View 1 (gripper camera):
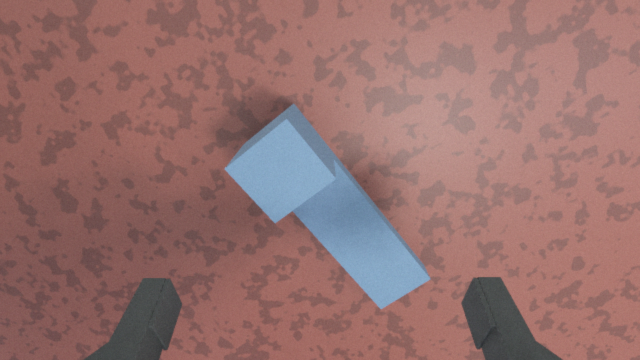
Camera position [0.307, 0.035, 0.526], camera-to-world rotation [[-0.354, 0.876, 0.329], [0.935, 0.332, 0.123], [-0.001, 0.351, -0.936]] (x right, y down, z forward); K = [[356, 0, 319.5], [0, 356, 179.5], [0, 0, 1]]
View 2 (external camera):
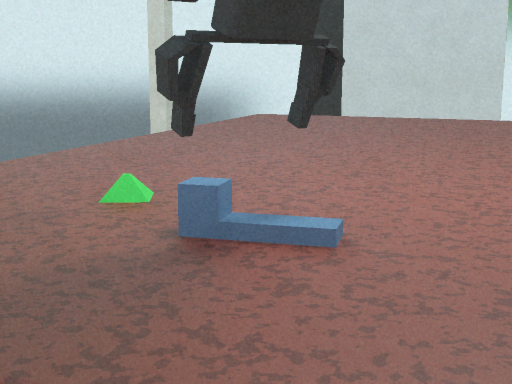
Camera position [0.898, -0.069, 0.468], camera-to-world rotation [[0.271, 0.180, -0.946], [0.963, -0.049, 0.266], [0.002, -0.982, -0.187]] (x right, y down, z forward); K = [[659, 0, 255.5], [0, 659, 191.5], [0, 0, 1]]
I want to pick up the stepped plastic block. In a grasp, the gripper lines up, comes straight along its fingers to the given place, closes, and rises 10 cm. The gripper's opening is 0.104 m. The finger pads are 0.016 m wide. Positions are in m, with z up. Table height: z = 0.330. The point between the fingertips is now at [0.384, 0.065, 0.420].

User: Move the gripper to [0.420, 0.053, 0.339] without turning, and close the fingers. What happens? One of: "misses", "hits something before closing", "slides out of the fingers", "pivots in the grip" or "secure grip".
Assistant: hits something before closing

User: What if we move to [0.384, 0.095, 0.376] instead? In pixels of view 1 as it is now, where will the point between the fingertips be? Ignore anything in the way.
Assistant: [378, 251]

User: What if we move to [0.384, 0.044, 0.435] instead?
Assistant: [260, 302]

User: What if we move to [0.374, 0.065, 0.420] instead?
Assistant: [332, 269]

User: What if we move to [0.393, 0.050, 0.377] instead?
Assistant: [286, 238]

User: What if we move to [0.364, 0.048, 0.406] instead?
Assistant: [299, 211]

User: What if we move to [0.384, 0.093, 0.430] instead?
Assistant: [398, 334]

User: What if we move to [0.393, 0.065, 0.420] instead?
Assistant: [313, 309]
